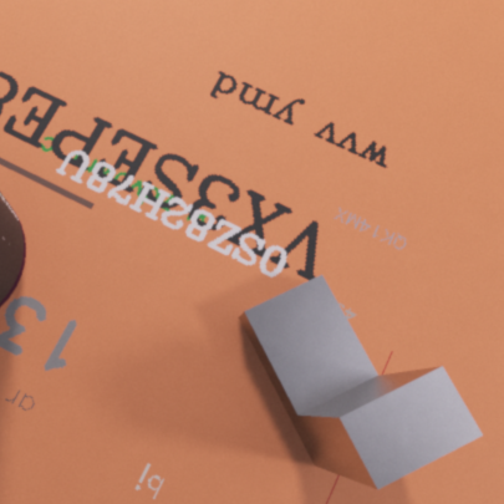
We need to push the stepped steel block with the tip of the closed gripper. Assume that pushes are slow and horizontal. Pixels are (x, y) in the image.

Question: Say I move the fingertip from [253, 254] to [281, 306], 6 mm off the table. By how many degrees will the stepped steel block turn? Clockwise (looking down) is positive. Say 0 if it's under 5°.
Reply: 0
